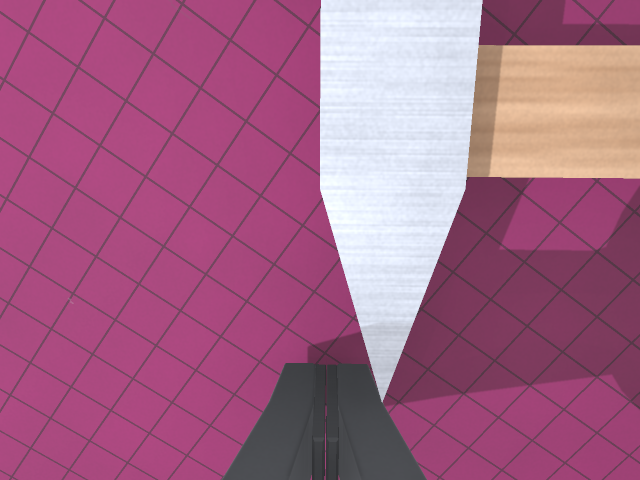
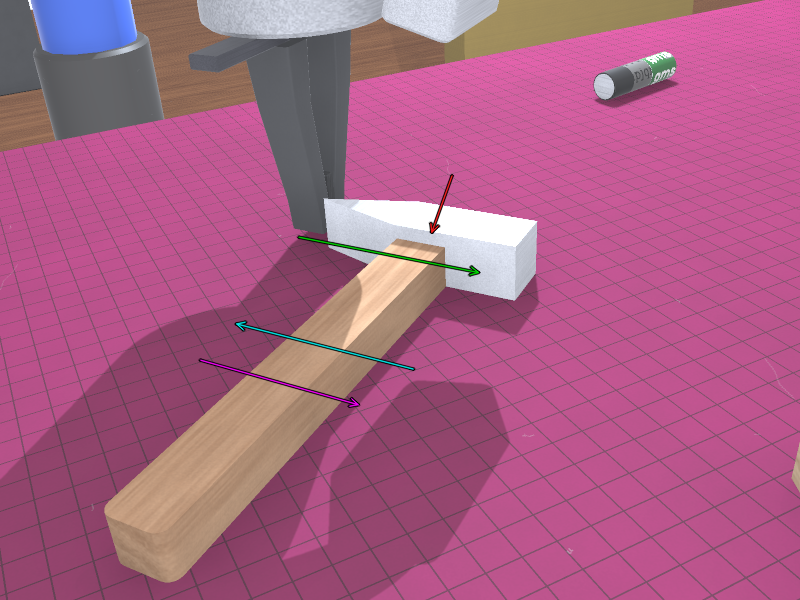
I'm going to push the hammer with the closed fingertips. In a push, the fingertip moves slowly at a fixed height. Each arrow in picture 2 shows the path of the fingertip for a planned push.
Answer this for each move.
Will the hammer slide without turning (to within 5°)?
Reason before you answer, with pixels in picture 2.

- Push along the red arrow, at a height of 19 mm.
Center of mass: (429, 256)
Path: (452, 175) to (431, 232)
The line of the push goes through the center of mass.
That leaves almost no lever to turn it.
Answer: Yes.
